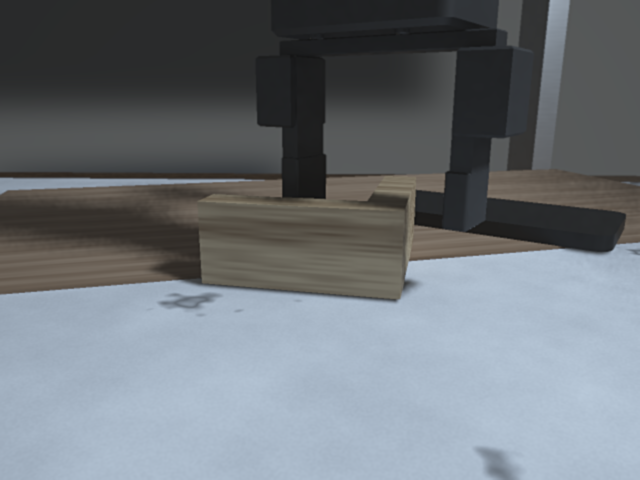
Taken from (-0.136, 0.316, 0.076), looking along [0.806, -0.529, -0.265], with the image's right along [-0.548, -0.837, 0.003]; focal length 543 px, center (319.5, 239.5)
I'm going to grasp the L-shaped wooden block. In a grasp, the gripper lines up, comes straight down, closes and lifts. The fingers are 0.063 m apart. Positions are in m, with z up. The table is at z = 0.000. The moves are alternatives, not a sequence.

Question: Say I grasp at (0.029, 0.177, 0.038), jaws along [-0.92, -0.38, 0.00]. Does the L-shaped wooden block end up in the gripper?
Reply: No.

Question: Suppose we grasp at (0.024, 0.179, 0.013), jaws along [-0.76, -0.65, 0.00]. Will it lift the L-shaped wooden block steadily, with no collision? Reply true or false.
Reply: false

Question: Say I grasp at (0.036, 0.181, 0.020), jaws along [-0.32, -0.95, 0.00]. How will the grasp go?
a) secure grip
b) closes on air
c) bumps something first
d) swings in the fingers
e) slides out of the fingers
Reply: c

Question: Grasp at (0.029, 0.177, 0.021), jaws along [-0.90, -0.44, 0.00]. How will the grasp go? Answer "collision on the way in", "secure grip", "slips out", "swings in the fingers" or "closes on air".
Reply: secure grip

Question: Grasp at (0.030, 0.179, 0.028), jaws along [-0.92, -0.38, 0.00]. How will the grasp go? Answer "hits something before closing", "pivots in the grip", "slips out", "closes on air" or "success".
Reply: success

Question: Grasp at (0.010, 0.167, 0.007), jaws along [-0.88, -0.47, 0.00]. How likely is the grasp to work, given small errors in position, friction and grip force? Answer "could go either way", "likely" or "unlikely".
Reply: could go either way
